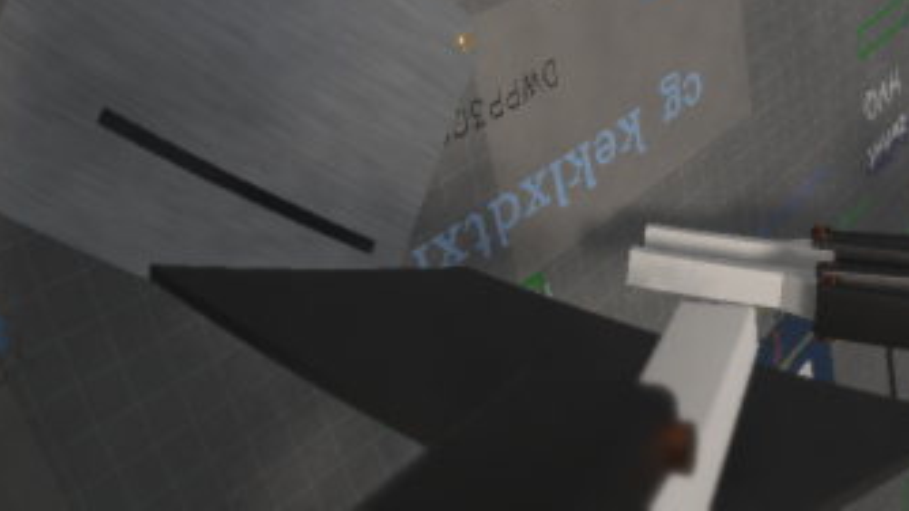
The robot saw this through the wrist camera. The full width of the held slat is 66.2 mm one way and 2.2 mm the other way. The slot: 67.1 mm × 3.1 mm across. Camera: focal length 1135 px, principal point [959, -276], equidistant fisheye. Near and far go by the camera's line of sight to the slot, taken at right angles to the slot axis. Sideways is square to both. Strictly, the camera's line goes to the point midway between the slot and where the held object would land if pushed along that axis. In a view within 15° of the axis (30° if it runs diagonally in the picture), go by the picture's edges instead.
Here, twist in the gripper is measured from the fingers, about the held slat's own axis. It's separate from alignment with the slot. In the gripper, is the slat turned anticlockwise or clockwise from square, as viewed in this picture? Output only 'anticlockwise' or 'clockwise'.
clockwise
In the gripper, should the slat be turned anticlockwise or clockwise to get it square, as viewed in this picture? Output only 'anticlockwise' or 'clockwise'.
anticlockwise
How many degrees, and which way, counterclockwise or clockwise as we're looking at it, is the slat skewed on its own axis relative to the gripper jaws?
20 degrees clockwise
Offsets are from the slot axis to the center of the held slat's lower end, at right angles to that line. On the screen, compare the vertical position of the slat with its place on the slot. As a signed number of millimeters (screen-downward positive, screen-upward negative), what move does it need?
-7 mm
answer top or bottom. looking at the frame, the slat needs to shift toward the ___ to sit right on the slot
top
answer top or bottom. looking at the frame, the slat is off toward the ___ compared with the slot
bottom
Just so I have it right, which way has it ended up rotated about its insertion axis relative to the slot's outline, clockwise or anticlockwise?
Anticlockwise
